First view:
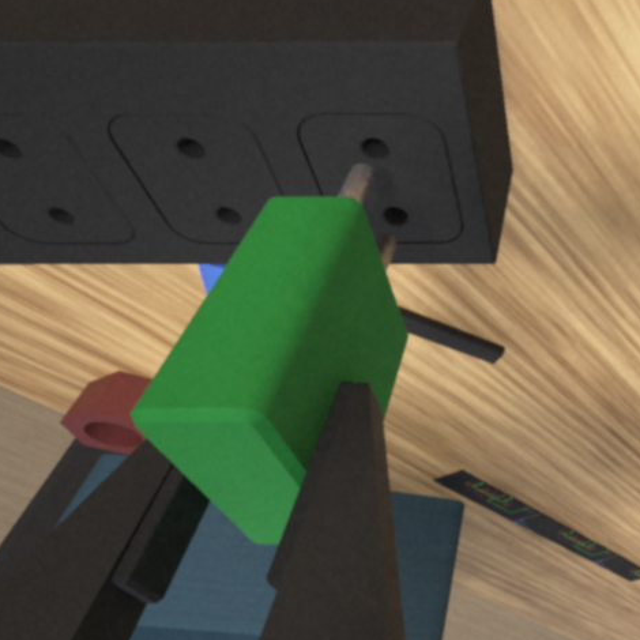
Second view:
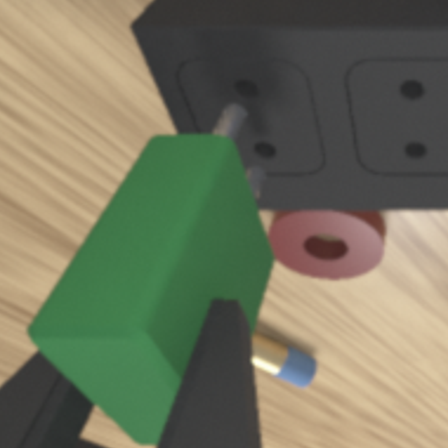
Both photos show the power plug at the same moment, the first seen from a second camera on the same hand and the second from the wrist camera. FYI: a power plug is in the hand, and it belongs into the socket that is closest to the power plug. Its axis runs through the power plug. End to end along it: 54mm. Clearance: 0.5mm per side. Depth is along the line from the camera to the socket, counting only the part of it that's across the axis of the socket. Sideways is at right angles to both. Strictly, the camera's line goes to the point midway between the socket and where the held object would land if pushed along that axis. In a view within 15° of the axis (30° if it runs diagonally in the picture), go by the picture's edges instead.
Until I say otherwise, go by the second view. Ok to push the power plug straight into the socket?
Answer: Yes. It's lined up and straight, so push it straight in.
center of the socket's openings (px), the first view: [385, 184]
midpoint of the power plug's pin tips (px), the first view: [376, 206]
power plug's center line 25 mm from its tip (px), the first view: [332, 308]
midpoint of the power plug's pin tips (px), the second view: [247, 142]
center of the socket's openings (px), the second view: [255, 122]
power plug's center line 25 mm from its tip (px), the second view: [207, 234]
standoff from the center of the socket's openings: 6.7 mm
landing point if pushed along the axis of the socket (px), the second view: [255, 122]
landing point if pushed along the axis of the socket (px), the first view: [385, 184]
